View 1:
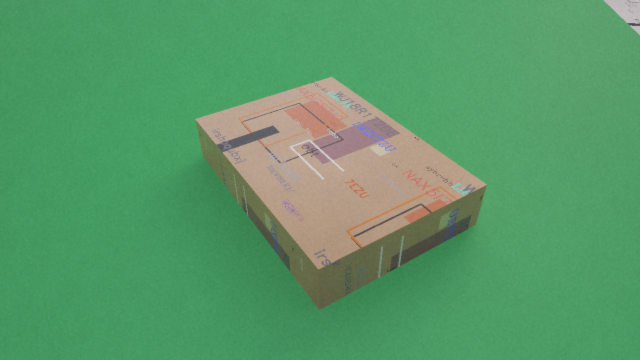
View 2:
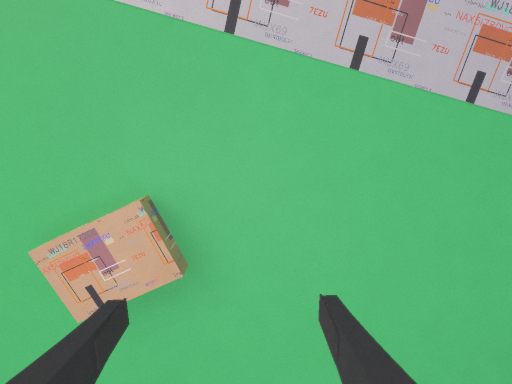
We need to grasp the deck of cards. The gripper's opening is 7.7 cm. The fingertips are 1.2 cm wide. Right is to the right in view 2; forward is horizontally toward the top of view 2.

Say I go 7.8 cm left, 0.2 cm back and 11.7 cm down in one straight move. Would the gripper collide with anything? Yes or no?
Yes
